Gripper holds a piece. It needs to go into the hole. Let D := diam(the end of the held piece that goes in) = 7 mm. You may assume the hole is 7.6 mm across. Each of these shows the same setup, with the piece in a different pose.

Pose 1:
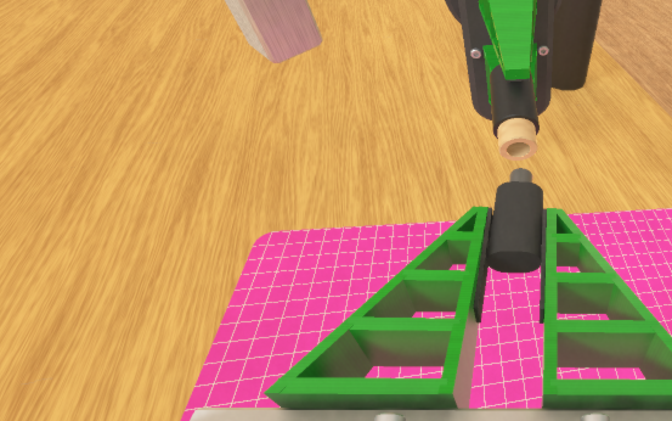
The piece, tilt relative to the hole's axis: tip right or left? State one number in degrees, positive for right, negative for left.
8
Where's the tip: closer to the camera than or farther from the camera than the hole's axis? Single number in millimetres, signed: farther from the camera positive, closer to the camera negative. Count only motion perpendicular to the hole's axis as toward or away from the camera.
0.1
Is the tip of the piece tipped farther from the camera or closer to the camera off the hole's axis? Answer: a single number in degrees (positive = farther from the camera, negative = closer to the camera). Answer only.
9

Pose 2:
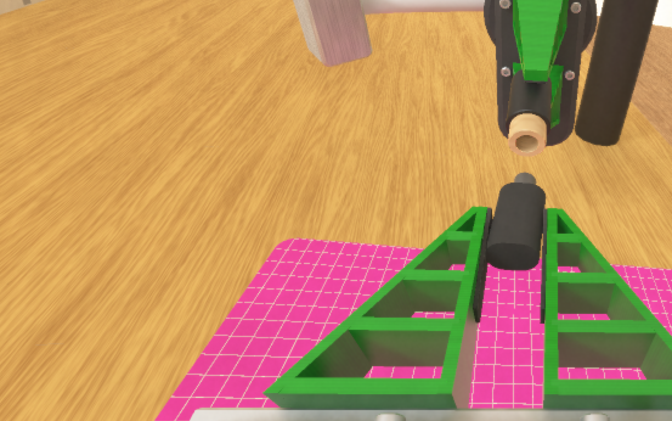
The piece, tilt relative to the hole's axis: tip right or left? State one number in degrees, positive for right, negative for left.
4
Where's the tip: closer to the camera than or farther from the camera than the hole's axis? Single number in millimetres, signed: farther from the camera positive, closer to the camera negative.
3.3
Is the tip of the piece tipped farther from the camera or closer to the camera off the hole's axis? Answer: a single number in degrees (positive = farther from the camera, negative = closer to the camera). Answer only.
8

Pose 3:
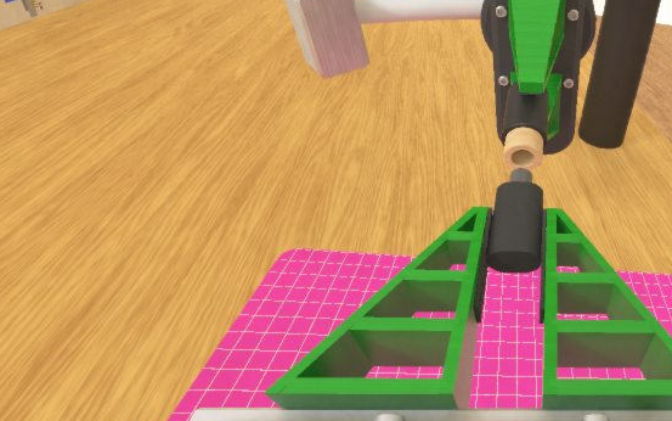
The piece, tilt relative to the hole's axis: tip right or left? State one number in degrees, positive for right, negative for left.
0
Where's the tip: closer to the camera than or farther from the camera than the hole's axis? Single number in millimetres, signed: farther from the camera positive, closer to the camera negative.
0.0
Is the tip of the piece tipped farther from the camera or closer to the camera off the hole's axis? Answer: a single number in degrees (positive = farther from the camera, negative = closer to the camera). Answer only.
0
